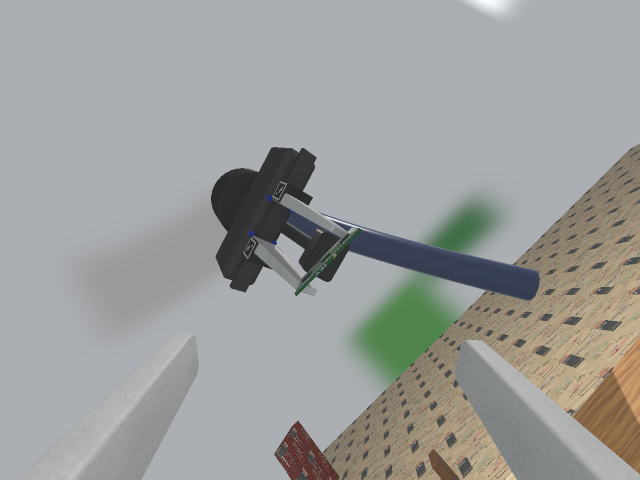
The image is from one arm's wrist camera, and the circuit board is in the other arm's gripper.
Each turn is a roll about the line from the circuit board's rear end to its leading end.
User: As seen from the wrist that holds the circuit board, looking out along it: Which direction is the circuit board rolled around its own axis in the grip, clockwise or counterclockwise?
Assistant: Counterclockwise
